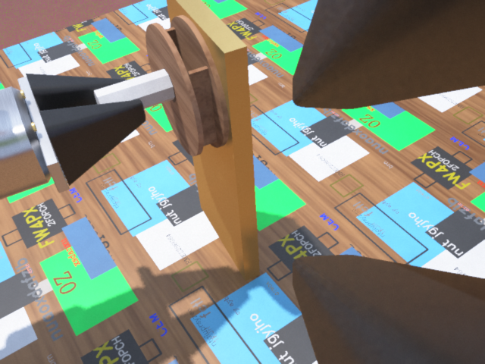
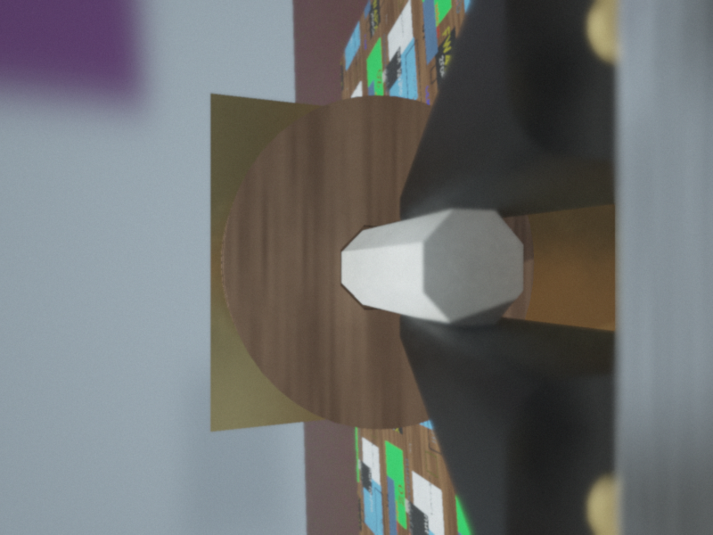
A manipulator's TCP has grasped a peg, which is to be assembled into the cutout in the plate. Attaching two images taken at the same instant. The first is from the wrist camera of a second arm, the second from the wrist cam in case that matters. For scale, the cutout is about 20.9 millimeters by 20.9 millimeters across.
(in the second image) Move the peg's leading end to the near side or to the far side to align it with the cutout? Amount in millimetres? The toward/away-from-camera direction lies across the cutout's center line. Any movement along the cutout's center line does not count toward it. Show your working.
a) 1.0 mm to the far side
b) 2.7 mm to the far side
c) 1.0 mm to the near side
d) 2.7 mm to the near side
The second image: tip at (376, 267), cutout at (380, 267)
The first image: tip at (168, 84), cutout at (169, 85)
Let g be the gap along the axis, d the offset away from the second image's camera, and s the offset downward in the second image
s ≈ 0.0 mm
In the second image it looks -0.9 mm out along the axis: 0.36 g + 0.93 d = -0.9
In the first image it looks 0.0 mm out along the axis: 0.98 g + 0.12 d + 0.17 s = 0.0
Solving: g = 0.1 mm, d = -1.0 mm
Answer: a
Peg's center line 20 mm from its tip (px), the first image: (137, 94)
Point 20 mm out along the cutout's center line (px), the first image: (138, 95)
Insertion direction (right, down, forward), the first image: [0.89, -0.35, 0.28]
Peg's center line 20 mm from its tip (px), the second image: (410, 267)
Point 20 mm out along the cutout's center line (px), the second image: (415, 267)
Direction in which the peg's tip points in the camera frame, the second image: [-0.31, 0.00, 0.95]
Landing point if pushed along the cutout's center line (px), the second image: (376, 267)
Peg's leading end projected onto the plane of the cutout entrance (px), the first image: (168, 84)
